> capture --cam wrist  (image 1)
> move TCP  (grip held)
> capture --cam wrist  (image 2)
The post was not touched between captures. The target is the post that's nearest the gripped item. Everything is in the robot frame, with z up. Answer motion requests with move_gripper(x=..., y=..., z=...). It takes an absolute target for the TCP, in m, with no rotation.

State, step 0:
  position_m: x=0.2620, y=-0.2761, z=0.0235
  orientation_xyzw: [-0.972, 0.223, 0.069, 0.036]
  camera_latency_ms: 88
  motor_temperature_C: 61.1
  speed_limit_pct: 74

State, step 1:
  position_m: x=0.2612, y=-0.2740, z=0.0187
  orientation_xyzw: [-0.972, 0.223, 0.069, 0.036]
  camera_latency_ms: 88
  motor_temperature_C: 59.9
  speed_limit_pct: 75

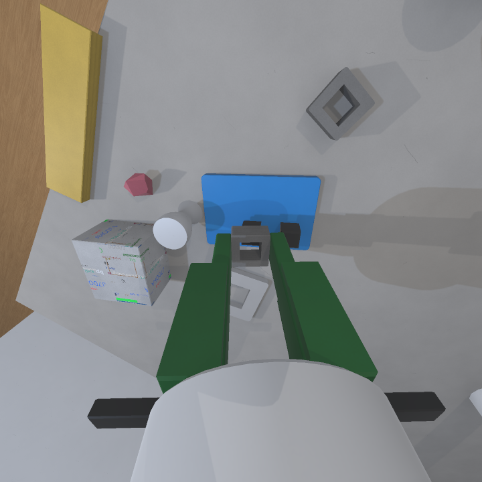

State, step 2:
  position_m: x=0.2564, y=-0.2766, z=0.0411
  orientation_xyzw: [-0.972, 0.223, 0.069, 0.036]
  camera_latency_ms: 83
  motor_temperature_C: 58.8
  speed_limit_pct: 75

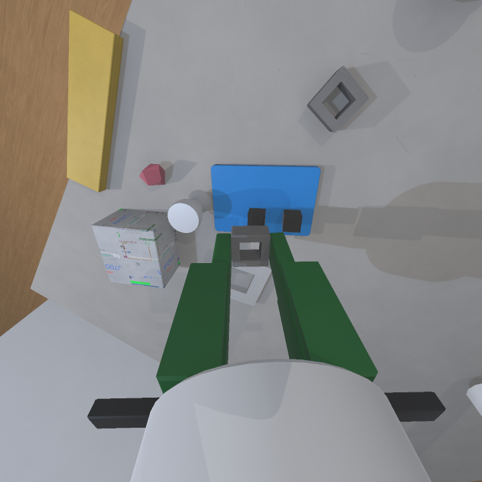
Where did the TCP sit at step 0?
x=0.2620, y=-0.2761, z=0.0235
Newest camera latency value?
83 ms
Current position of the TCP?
x=0.2564, y=-0.2766, z=0.0411
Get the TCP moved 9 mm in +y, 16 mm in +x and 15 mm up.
move_gripper(x=0.2724, y=-0.2676, z=0.0561)
